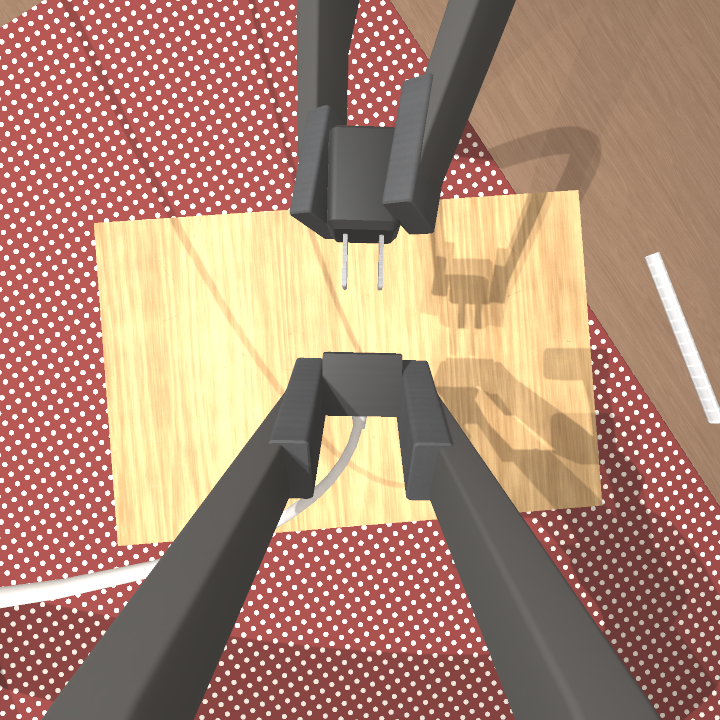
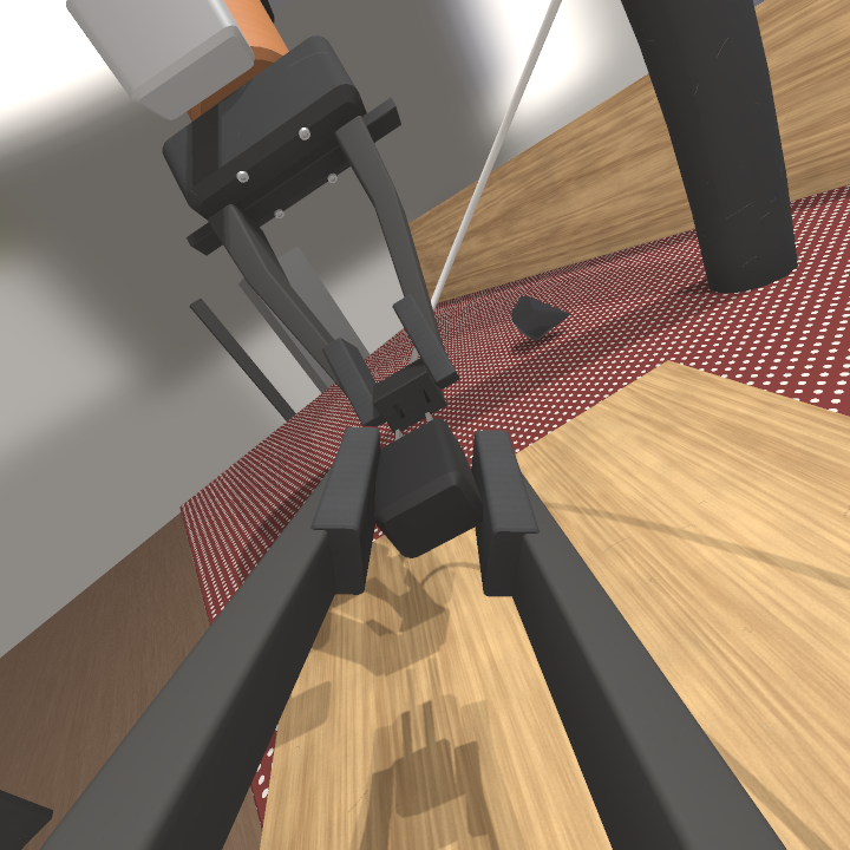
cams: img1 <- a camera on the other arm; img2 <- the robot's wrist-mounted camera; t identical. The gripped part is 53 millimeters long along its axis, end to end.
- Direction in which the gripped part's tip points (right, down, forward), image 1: [-0.02, 1.00, 0.00]
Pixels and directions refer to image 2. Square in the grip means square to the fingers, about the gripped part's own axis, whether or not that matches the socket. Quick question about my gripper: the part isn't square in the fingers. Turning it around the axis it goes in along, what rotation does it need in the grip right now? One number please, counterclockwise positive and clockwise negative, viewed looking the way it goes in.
-31°
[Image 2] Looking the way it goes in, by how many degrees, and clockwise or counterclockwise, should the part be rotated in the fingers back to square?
It should be rotated 31° clockwise back to square.
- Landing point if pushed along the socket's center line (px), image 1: x=360, y=352
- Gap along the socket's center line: 23 mm
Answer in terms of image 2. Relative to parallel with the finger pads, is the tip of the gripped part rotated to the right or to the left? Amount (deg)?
6° left
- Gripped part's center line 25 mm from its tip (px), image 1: x=363, y=218
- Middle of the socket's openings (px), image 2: x=412, y=403
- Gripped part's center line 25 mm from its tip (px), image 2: x=422, y=462
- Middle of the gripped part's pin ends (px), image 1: x=362, y=288
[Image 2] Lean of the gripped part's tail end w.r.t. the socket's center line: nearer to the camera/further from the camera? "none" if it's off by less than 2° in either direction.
none
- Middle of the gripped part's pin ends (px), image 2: x=416, y=427
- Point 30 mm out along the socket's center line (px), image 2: x=417, y=436
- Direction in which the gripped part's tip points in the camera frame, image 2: [-0.12, -0.41, 0.90]
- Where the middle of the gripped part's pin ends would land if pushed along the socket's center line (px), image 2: x=412, y=403
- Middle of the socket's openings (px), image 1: x=360, y=352
